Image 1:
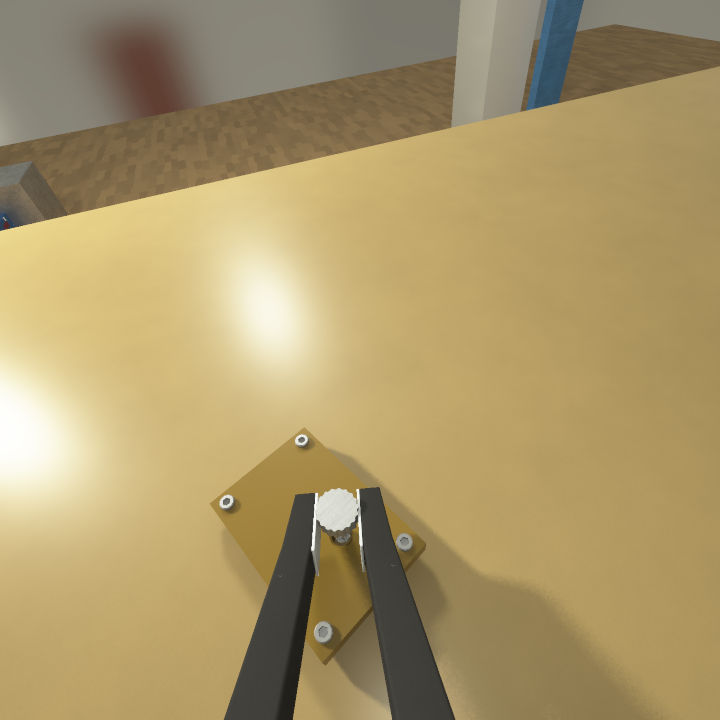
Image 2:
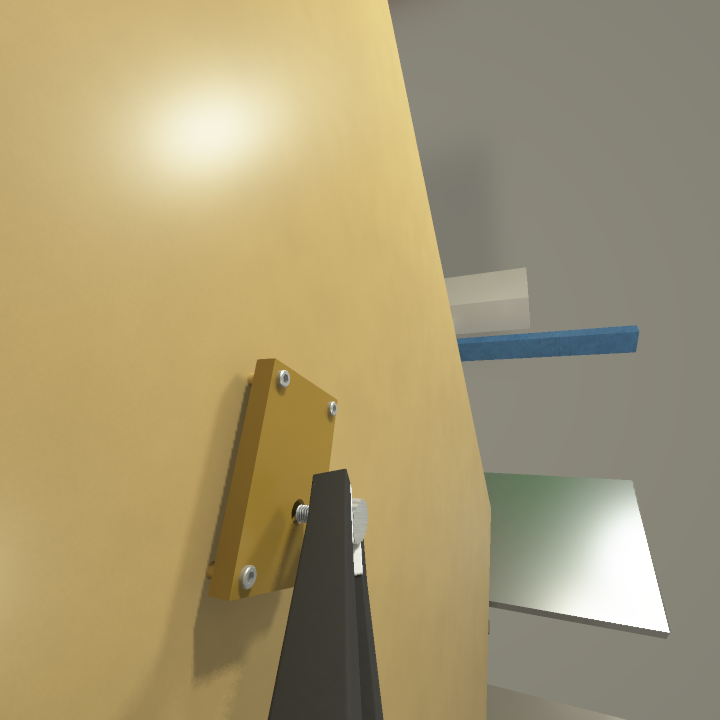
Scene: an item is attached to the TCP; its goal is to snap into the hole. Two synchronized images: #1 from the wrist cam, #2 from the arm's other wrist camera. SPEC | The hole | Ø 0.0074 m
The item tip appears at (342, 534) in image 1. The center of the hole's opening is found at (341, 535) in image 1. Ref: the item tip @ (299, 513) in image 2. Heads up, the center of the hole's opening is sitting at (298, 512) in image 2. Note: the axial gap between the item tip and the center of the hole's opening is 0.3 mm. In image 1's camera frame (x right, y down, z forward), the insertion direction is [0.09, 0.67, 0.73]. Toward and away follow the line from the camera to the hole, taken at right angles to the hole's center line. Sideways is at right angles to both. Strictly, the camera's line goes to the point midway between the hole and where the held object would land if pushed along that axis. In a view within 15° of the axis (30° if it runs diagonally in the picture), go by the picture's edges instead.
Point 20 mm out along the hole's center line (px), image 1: (334, 514)
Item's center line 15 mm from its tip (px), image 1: (339, 519)
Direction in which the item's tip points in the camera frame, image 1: [0.06, 0.68, 0.73]
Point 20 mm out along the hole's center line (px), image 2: (348, 517)
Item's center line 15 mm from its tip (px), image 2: (337, 518)
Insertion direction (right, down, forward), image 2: [-0.92, 0.06, 0.39]
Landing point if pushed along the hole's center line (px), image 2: (298, 513)
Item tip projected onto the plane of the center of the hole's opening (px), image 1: (342, 534)
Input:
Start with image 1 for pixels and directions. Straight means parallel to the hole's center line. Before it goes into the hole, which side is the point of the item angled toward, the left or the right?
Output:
It's angled toward the left.
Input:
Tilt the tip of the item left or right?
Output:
Right
